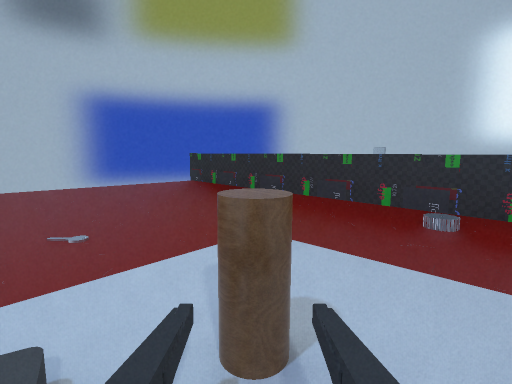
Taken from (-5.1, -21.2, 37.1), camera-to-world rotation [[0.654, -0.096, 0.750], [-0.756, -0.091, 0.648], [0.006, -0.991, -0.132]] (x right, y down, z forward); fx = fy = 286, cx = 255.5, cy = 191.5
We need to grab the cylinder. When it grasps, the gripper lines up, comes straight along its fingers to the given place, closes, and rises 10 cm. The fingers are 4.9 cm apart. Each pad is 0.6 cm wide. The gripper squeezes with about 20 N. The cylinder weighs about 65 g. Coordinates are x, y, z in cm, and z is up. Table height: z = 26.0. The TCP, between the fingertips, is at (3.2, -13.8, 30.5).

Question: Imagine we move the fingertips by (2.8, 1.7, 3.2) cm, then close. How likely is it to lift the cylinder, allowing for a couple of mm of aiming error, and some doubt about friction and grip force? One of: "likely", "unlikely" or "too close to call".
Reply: too close to call
